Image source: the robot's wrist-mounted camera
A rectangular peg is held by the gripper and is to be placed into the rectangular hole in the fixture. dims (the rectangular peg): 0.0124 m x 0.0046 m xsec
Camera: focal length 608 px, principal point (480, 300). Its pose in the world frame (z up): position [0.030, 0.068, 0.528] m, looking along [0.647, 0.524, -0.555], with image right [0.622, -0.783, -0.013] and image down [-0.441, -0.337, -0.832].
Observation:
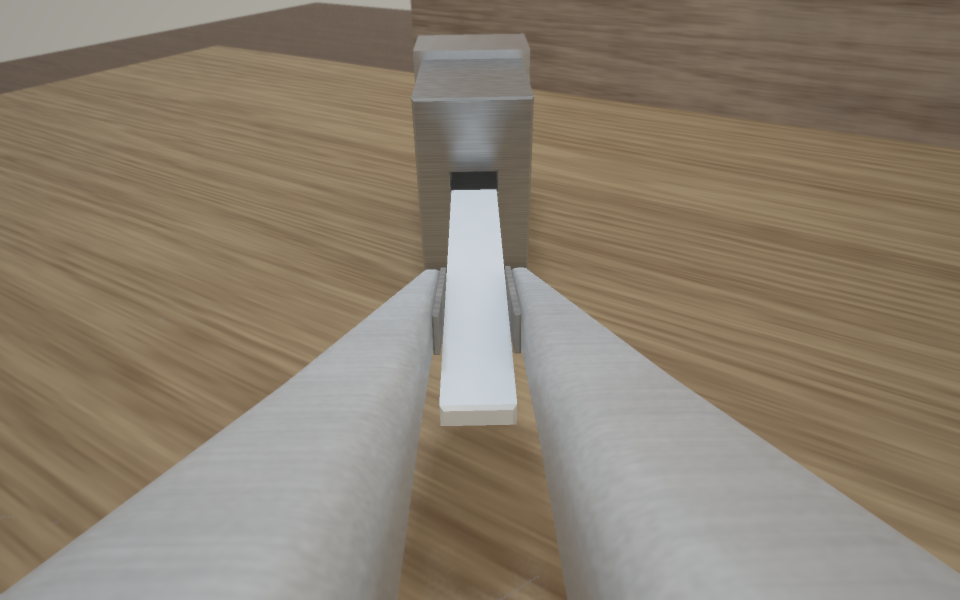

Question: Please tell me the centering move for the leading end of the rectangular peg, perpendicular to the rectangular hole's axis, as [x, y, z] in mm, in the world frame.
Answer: [0.0, 0.0, -0.7]
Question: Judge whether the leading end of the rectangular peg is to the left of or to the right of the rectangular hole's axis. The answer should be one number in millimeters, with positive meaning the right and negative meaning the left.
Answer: -0.1
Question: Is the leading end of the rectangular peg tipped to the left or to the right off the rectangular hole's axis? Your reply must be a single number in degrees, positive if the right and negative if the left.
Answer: 0.0
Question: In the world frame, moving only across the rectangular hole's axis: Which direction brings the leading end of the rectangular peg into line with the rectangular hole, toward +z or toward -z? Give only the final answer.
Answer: -z
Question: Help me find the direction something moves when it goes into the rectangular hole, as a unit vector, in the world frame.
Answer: [0.77, 0.64, 0.00]
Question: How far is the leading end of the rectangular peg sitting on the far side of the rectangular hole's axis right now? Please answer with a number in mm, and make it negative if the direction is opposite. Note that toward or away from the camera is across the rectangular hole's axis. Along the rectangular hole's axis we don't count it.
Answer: -0.7
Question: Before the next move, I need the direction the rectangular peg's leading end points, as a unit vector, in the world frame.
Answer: [0.77, 0.64, 0.00]
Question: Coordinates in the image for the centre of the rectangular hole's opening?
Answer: (474, 182)
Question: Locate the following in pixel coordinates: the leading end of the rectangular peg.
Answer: (474, 196)
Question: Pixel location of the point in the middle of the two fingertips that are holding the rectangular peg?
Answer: (475, 282)
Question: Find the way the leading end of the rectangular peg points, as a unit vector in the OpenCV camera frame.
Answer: [-0.02, -0.55, 0.83]
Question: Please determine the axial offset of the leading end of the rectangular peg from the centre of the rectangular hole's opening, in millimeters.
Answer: 11.9 mm
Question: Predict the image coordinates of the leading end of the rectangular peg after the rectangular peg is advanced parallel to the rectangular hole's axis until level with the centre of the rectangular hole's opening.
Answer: (473, 179)
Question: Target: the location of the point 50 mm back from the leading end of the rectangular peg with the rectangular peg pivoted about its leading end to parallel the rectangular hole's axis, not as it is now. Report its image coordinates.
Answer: (476, 294)
